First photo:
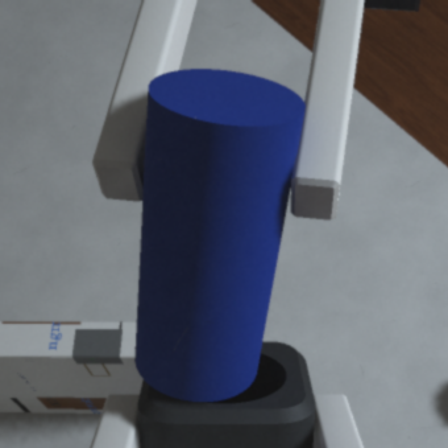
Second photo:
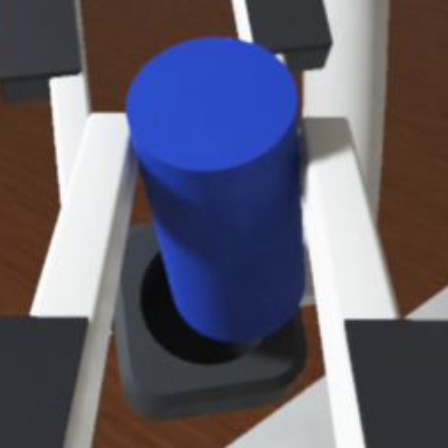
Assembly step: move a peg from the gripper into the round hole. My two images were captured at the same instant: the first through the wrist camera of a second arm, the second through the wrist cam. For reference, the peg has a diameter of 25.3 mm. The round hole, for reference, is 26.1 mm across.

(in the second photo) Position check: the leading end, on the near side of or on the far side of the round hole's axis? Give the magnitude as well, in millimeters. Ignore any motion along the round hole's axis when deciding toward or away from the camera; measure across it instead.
Far side, 3.3 mm
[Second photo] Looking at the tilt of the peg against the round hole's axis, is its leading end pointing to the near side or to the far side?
Near side
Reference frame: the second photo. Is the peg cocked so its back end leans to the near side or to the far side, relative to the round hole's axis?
Far side
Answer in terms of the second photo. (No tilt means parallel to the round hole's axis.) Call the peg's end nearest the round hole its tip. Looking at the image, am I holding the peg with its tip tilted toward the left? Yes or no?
No
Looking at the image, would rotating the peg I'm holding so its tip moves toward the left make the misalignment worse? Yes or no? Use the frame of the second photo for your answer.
No
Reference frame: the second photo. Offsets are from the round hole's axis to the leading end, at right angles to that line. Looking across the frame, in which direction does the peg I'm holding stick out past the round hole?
To the right.
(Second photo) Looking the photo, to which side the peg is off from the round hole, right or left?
Right
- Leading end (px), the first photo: (196, 361)
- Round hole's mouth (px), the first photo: (224, 373)
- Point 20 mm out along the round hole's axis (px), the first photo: (224, 282)
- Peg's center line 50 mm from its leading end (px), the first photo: (224, 120)
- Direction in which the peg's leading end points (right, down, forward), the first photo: [-0.12, 0.77, 0.63]
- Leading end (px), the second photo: (238, 279)
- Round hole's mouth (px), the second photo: (208, 296)
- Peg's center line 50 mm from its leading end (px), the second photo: (213, 117)
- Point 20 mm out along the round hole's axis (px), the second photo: (214, 262)
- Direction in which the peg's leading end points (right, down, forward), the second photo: [0.07, 0.64, 0.77]
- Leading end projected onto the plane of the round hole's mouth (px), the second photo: (237, 285)
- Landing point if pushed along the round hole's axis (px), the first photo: (196, 376)
